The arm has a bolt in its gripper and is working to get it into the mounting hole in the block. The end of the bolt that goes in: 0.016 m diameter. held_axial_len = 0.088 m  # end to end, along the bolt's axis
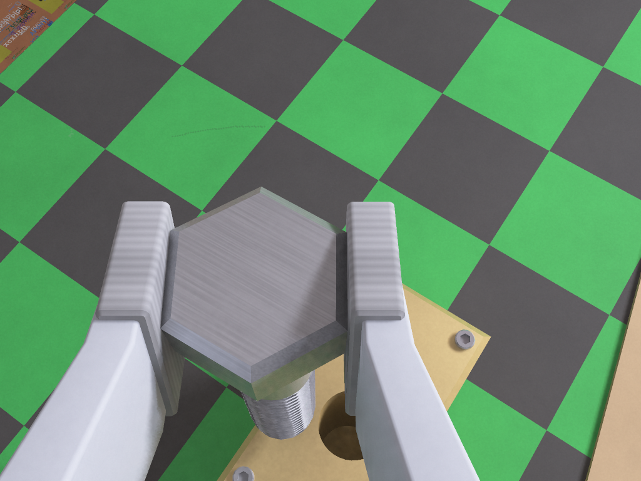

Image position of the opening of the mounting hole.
(352, 424)
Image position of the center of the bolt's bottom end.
(282, 407)
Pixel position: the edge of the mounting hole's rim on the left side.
(318, 424)
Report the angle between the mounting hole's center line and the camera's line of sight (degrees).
10 degrees
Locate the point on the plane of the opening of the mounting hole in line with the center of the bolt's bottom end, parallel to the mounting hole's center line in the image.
(284, 415)
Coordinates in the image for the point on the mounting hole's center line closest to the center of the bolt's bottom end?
(353, 417)
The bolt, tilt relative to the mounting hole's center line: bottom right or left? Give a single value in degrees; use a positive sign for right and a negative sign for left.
-1
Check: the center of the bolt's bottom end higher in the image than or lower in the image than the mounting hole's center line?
Higher
